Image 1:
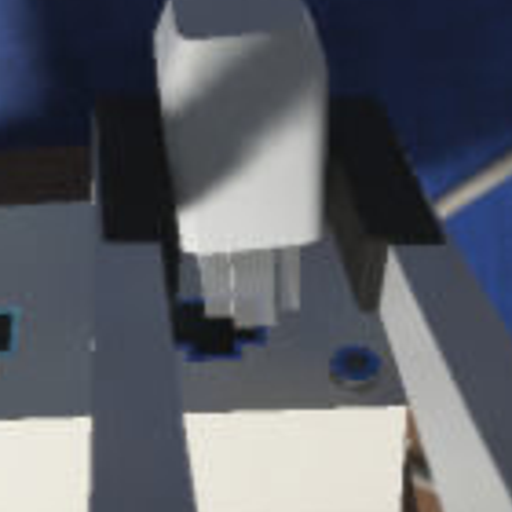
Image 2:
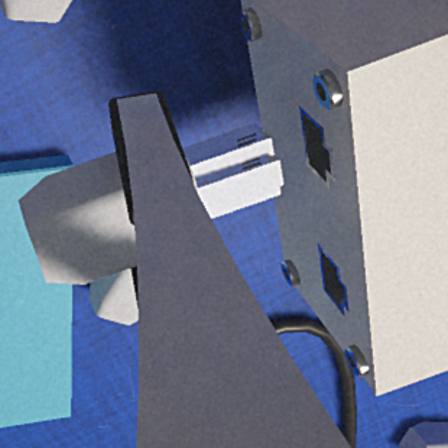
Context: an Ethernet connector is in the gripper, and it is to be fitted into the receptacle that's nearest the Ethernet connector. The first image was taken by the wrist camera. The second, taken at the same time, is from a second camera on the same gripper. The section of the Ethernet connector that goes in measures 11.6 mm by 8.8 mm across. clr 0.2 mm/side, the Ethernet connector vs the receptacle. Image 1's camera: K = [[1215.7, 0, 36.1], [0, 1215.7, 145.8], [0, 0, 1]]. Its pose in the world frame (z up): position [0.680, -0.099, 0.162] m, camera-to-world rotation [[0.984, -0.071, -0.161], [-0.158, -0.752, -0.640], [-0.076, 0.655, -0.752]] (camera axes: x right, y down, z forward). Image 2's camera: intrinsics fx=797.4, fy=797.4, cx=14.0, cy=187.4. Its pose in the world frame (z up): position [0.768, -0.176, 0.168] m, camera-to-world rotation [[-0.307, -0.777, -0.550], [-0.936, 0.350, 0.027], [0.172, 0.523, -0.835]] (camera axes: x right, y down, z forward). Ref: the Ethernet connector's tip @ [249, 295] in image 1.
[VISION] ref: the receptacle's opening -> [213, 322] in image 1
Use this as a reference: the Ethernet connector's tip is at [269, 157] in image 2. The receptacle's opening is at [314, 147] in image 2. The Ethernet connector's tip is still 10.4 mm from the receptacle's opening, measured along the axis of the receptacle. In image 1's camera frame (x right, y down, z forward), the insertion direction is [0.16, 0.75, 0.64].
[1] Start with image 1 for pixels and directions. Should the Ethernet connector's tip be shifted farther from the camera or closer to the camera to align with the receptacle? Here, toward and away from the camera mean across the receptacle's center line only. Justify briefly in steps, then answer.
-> Image 1: tip at [249, 295], receptacle at [213, 322]
Image 2: tip at [269, 157], receptacle at [314, 147]
Let g be the gap along the axis, d the offset away from image 1's camera, and s the offset to the right in image 1
s ≈ 5.0 mm
In image 1 it looks 3.1 mm out along the axis: 0.65 g + 0.76 d - 0.02 s = 3.1
In image 2 it looks 7.6 mm out along the axis: 0.95 g + 0.26 d - 0.19 s = 7.6
Solving: g = 10.2 mm, d = -4.6 mm
Answer: Farther
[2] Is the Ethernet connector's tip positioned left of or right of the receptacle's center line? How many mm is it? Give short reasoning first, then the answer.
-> Tip at [249, 295], receptacle at [213, 322]
Gap along the axis ≈ 10.4 mm
Pushed straight in, it lands at [253, 347]
Its miss has a component of 37.7 px right
Scale that way ≈ 7.52 px/mm
Offset = 37.7 / 7.52 = 5.0 mm
Answer: Right, 5.0 mm
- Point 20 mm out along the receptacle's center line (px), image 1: [202, 217]
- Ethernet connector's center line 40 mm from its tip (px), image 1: [237, 37]
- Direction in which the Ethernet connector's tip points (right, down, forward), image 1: [0.14, 0.76, 0.63]
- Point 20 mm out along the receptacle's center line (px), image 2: [212, 185]
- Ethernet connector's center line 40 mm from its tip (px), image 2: [54, 233]
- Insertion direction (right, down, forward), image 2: [0.94, -0.35, -0.03]
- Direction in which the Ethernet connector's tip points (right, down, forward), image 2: [0.94, -0.33, -0.03]
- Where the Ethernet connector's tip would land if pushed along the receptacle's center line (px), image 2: [325, 137]
